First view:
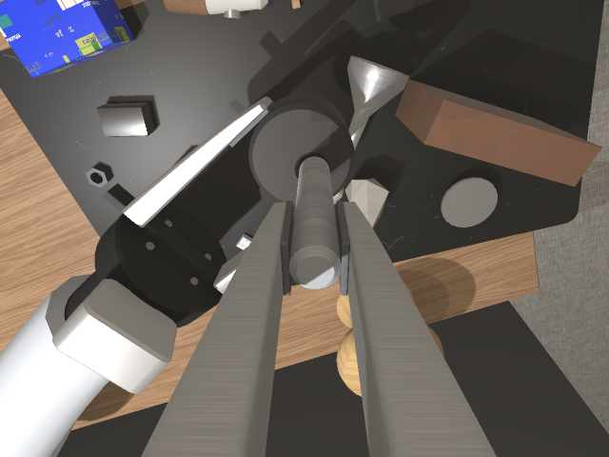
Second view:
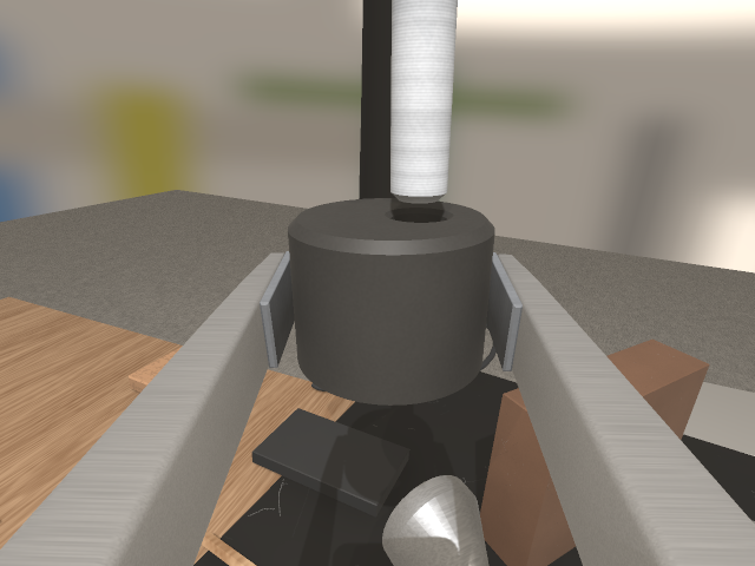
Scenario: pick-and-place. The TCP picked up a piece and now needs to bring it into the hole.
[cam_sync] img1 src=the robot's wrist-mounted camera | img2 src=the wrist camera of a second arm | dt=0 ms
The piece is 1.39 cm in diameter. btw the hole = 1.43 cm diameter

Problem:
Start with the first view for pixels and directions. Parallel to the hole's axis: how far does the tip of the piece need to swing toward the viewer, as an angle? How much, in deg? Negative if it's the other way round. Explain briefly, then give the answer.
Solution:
Tip at (314, 169)
50 mm back along its center line: (314, 217)
If it were straight, that would be at (314, 217)
The difference has a component of 0.0 px away from the viewer
At about 2.65 px/mm, that's 0.0 / 2.65 = 0.0 mm
Its back end leans asin(0.0 / 50) = 0° that way
=> 0
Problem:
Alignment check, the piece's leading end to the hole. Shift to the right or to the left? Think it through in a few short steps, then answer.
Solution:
Tip at (314, 169), hole at (312, 169)
Gap along the axis ≈ 3.4 mm
Pushed straight in, it lands at (314, 167)
Its miss has a component of 2.0 px to the right
Scale that way ≈ 2.12 px/mm
Offset = 2.0 / 2.12 = 0.9 mm
=> Left
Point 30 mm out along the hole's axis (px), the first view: (312, 193)
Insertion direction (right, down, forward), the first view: [0.02, -0.47, 0.88]
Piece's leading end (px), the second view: (418, 199)
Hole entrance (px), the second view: (418, 214)
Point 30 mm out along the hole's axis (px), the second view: (423, 80)
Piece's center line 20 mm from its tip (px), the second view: (421, 112)
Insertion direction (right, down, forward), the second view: [0.00, 0.93, 0.36]
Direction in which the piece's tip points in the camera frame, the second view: [0.00, 0.93, 0.36]
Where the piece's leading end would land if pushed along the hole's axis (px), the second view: (417, 213)
